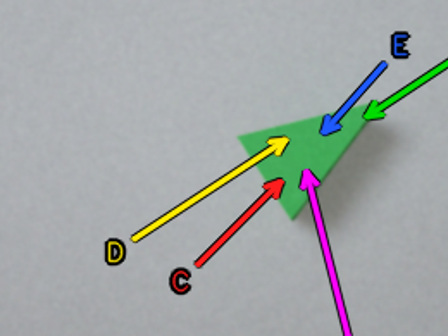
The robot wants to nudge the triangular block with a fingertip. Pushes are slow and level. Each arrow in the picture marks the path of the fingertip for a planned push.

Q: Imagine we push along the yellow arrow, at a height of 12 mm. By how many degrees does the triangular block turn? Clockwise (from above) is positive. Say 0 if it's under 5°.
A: 36
